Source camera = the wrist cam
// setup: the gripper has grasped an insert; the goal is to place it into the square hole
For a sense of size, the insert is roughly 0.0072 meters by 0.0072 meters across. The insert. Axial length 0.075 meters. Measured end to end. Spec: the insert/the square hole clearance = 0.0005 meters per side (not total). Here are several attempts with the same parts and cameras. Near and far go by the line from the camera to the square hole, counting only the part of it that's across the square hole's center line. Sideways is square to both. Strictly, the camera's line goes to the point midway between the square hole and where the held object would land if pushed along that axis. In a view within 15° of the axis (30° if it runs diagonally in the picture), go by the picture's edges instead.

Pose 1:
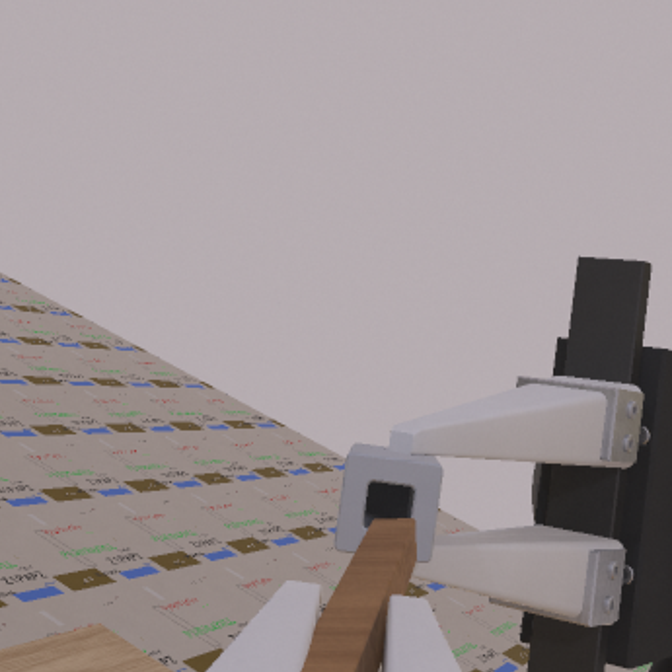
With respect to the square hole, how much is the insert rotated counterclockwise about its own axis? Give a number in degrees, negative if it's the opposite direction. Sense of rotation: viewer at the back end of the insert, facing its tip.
10
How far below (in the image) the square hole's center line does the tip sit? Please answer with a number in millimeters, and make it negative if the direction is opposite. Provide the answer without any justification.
4.2
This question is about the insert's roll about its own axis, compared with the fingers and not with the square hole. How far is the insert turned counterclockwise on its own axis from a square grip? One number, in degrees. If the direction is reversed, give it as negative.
10
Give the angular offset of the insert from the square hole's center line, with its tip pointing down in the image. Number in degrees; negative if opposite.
-6

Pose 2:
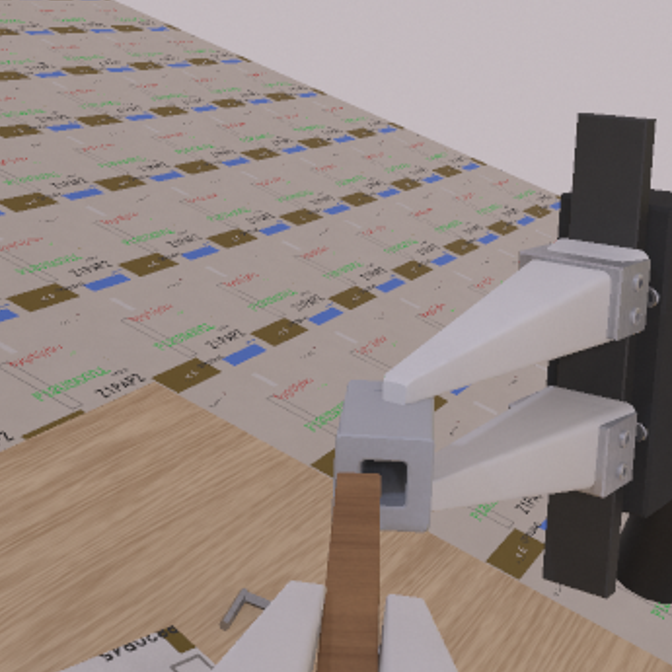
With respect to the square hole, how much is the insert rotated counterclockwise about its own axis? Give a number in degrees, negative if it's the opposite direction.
0
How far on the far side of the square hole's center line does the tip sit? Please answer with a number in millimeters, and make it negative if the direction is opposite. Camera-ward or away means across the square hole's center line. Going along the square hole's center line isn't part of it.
-1.6
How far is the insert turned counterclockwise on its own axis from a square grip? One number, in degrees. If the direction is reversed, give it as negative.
5

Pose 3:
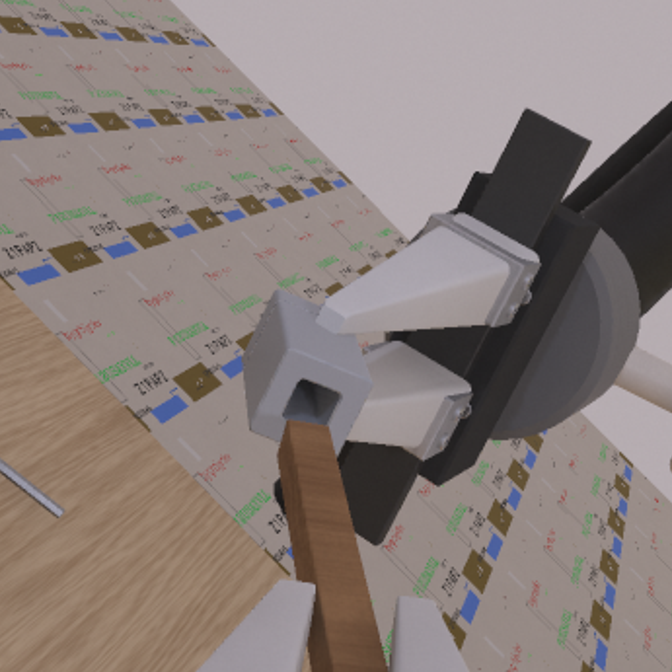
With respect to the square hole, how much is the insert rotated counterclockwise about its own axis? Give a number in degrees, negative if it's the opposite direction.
11
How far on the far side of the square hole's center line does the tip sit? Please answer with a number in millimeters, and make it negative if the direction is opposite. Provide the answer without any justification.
-2.3
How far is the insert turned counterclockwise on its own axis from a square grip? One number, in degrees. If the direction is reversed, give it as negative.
-9
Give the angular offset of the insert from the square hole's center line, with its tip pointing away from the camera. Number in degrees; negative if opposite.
-6

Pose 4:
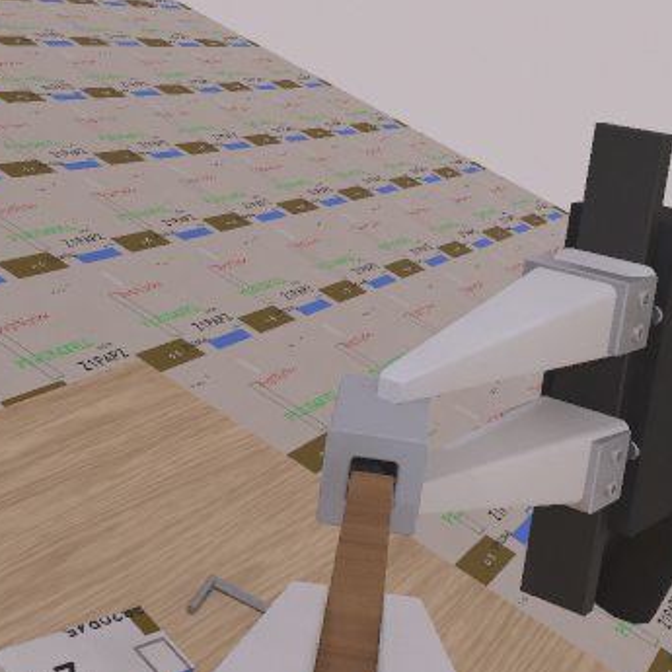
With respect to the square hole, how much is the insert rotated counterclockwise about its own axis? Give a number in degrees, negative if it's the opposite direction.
0
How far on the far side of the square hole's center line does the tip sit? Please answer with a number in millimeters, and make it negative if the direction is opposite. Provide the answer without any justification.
0.0
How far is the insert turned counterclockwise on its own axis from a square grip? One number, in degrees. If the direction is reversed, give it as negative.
0
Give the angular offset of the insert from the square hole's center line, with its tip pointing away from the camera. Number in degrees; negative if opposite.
0

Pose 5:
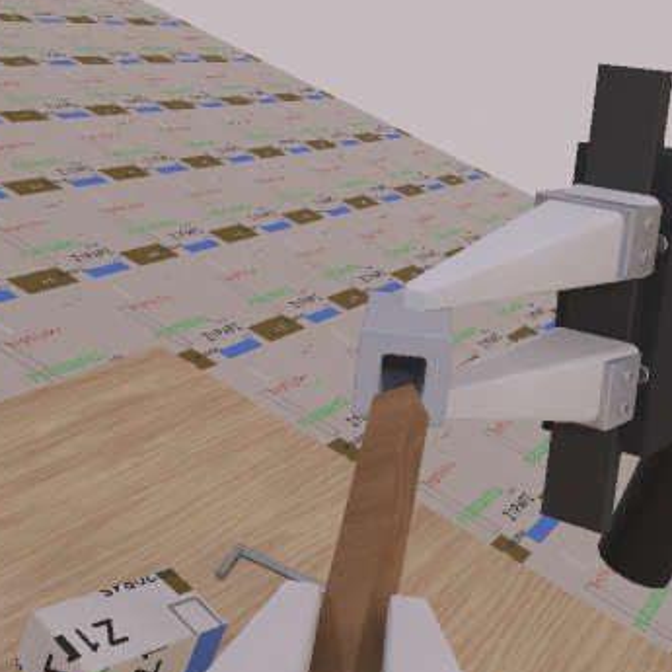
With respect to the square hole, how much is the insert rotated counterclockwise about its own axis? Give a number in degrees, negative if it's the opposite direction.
29
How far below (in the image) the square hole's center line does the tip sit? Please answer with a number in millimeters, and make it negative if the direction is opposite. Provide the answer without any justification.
-2.5
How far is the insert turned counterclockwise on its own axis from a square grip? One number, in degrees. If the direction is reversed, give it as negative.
31
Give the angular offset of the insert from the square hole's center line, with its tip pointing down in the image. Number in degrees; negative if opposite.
-21

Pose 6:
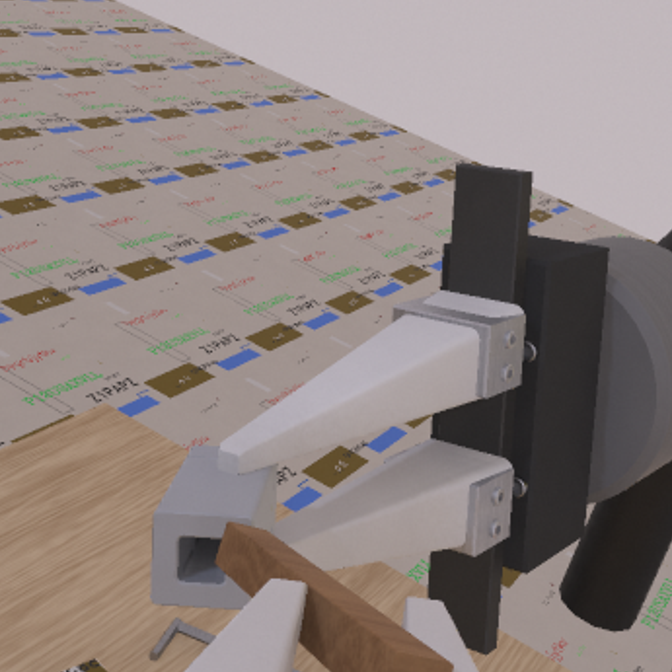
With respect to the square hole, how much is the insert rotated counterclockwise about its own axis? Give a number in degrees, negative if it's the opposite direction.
-16
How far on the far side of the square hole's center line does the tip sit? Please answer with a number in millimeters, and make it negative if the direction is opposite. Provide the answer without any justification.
-9.0
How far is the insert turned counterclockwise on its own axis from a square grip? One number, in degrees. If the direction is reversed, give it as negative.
-9
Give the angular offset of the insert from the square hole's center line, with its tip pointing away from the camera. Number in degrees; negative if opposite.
19
